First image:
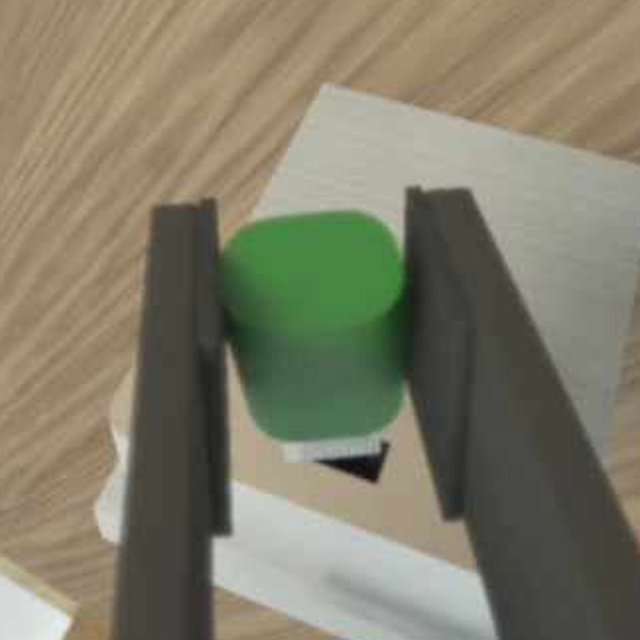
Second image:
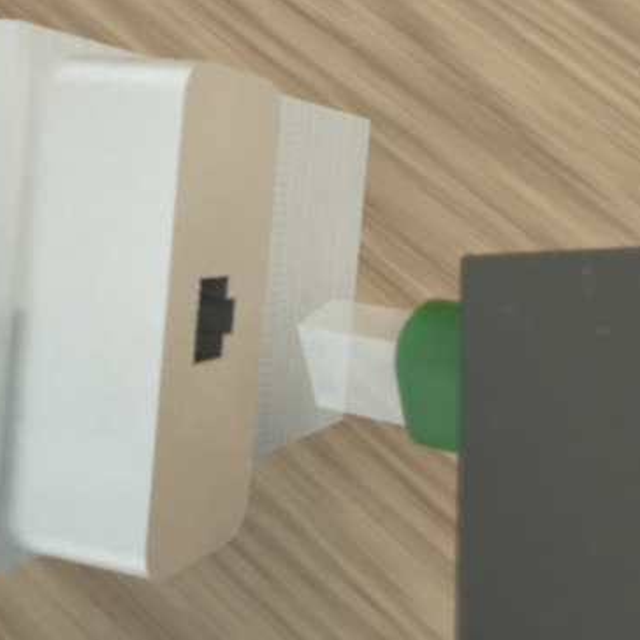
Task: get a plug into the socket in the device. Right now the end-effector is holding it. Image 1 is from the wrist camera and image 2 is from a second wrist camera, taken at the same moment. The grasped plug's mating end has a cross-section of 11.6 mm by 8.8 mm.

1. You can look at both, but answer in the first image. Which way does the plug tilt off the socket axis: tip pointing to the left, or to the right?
right
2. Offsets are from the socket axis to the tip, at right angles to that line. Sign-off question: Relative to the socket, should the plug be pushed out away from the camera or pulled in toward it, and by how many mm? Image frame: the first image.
Out away from the camera, 9.3 mm
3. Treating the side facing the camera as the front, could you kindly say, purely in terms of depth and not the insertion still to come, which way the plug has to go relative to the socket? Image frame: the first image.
Toward the back
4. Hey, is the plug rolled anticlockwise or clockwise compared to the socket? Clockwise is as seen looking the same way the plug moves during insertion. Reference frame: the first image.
anticlockwise
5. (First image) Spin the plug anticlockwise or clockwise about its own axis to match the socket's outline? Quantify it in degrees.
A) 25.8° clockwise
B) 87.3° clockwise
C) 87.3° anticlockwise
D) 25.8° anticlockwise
A
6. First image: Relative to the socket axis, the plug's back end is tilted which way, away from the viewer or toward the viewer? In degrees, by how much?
toward, 10.2°
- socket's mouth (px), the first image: (344, 449)
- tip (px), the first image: (329, 431)
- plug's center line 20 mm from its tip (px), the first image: (322, 370)
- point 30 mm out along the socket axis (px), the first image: (354, 333)
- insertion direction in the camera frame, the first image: [0.02, 0.70, 0.71]
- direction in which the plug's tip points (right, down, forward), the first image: [0.09, 0.57, 0.82]
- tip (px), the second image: (322, 352)
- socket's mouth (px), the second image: (211, 319)
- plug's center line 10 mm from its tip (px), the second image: (389, 364)
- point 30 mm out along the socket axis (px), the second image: (409, 347)
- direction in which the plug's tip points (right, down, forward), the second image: [-0.90, -0.09, 0.43]
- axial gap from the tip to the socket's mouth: 22.3 mm
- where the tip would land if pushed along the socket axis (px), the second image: (167, 329)
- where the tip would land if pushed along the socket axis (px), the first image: (325, 510)
